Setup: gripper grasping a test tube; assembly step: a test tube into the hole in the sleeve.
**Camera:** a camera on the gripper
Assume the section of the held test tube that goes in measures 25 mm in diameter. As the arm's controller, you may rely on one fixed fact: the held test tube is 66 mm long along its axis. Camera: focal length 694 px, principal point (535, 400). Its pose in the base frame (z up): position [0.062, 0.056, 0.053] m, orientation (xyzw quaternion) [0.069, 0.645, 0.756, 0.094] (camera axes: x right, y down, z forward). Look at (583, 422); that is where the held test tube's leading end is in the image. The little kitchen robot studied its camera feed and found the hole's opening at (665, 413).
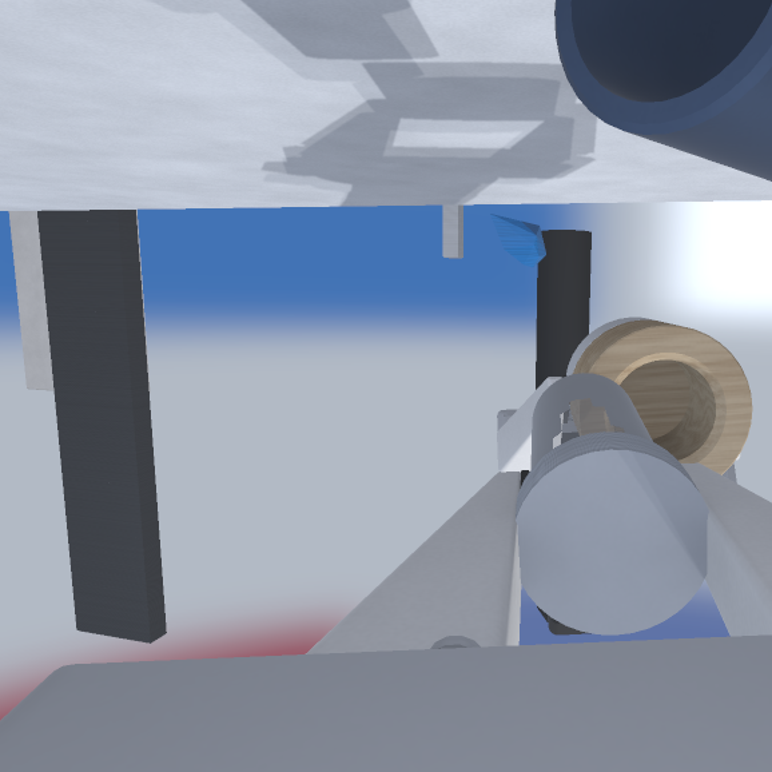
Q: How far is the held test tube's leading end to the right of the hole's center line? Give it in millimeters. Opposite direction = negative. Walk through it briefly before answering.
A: Tip at (583, 422), hole at (665, 413)
Gap along the axis ≈ 3.3 mm
Pushed straight in, it lands at (582, 420)
Its miss has a component of 82.6 px to the left
Scale that way ≈ 4.07 px/mm
Offset = 82.6 / 4.07 = 20.3 mm
=> -20.3
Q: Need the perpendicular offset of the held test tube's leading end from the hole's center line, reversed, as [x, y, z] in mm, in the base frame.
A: [-19.6, 5.1, -2.0]
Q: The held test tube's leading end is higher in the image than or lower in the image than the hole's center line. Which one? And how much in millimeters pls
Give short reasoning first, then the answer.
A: Tip at (583, 422), hole at (665, 413)
Gap along the axis ≈ 3.3 mm
Pushed straight in, it lands at (582, 420)
Its miss has a component of 6.6 px toward the bottom of the picture
Scale that way ≈ 4.02 px/mm
Offset = 6.6 / 4.02 = 1.6 mm
=> 1.6 mm lower
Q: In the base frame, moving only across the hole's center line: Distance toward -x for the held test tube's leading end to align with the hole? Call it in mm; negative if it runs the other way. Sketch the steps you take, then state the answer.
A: Move to the right ≈ 20.3 mm, along [-0.97, 0.25, -0.02]
Move toward the bottom of the picture ≈ -1.7 mm, along [-0.02, 0.00, 1.00]
x: 20.3 × -0.97 + -1.7 × -0.02 = -19.7 mm
=> 19.7
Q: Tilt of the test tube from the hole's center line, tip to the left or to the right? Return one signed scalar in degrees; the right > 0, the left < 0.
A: 1
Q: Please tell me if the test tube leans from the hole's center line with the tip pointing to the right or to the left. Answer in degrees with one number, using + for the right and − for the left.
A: 1
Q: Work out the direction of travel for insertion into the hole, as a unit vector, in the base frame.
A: [0.25, 0.97, 0.00]
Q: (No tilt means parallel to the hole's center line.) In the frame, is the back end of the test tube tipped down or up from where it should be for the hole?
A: down
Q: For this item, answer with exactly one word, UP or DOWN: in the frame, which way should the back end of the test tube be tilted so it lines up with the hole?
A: UP
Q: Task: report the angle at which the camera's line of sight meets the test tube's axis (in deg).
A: 17
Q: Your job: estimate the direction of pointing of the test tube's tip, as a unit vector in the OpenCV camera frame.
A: [0.00, -0.25, 0.97]
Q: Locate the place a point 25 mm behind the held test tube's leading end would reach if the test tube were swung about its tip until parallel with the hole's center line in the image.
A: (594, 446)
